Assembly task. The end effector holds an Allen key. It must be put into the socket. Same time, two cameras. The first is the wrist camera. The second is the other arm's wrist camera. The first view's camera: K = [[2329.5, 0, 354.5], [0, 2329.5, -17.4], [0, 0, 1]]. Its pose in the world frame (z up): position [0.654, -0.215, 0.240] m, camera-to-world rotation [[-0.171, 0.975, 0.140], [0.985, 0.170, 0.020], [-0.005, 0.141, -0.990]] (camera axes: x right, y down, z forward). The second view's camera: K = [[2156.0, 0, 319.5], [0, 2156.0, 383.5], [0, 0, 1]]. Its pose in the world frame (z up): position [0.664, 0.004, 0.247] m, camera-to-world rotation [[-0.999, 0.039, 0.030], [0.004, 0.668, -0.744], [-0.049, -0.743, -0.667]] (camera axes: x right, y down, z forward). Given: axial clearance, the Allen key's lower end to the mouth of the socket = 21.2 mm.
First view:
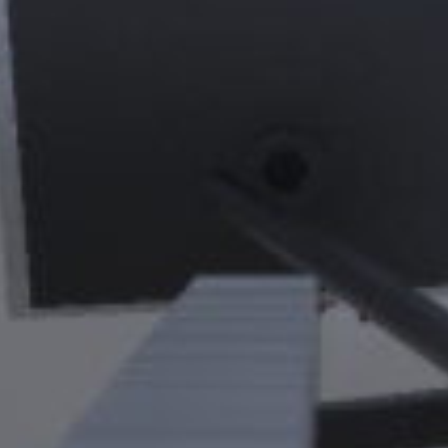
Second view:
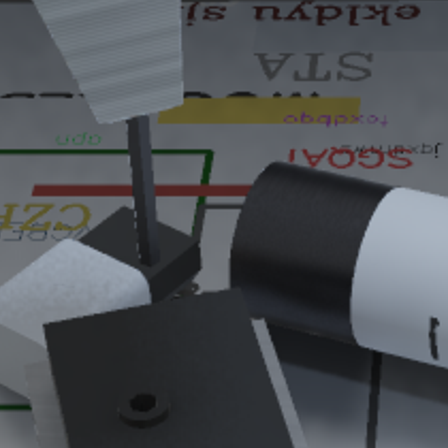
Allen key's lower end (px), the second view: x=149, y=257
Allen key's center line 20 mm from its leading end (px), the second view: x=142, y=176
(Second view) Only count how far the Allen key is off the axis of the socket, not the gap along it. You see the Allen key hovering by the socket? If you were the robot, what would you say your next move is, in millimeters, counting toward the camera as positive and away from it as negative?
+4.5 mm
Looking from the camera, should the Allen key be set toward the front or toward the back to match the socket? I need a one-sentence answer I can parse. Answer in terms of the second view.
It should be set toward the front.
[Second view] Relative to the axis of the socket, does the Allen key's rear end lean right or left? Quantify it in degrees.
Right, 1°
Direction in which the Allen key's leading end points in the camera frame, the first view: [-0.36, -0.12, 0.92]
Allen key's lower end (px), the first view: x=216, y=187
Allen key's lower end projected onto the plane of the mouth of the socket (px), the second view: x=165, y=377
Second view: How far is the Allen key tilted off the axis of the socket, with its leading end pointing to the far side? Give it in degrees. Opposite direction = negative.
22
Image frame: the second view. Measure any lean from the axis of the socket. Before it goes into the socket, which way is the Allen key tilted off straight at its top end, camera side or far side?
Camera side
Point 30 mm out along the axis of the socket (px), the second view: x=118, y=228
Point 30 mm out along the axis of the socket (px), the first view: x=271, y=264
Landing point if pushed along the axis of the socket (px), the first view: x=232, y=129
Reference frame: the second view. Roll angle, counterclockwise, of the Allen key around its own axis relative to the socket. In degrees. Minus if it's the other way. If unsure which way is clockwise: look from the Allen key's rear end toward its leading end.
-4
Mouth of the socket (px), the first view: x=285, y=171
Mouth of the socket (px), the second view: x=143, y=402
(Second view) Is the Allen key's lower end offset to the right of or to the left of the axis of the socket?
Right
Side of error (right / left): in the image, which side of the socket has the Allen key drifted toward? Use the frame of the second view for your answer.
Right
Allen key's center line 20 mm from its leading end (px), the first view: x=308, y=249
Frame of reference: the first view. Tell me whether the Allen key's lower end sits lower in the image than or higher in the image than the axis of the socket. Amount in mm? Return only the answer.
Higher, 3.5 mm
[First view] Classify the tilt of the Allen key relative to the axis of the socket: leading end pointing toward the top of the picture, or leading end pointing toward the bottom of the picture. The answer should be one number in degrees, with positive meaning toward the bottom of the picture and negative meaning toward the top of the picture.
0
